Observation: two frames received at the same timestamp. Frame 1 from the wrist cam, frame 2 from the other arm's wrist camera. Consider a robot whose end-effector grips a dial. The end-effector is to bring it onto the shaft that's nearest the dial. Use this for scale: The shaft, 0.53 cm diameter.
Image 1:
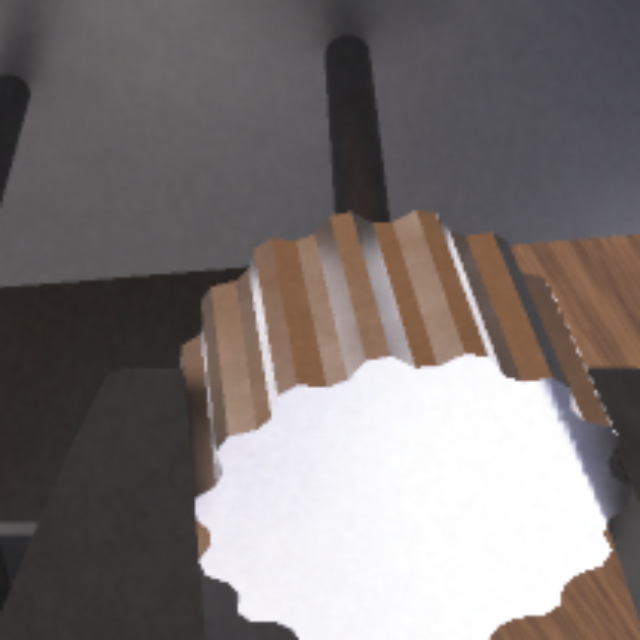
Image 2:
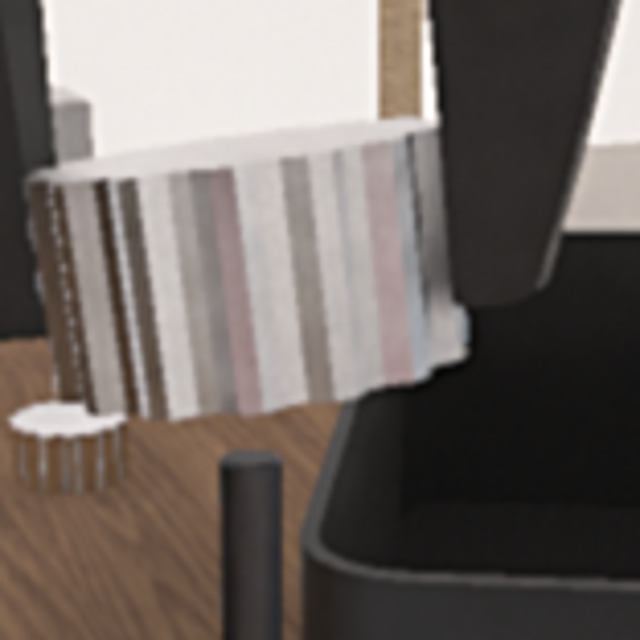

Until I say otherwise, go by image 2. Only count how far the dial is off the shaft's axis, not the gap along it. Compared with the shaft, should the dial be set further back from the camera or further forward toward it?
Further forward
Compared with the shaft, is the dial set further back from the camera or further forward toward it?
Further back
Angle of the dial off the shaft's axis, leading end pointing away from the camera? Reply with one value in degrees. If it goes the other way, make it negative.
0
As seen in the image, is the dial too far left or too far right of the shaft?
Too far right
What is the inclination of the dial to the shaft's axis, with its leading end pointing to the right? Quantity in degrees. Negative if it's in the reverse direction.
6
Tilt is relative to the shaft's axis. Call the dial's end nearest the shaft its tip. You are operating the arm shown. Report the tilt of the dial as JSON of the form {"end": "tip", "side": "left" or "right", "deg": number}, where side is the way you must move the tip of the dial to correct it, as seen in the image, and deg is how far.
{"end": "tip", "side": "left", "deg": 6}
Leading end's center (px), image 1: (369, 363)
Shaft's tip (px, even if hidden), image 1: (368, 281)
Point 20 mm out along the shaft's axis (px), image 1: (383, 444)
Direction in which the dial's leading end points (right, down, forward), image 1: [0.00, -0.52, 0.85]
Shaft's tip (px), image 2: (249, 456)
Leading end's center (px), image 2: (260, 366)
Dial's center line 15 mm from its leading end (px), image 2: (237, 183)
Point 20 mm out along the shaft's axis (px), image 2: (246, 208)
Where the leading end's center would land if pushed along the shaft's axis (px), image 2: (261, 444)
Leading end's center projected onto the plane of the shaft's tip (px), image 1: (365, 313)
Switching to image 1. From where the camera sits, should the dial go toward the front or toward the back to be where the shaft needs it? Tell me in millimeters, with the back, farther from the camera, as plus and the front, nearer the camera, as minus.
-3.9 mm
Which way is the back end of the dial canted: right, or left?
It's canted right.
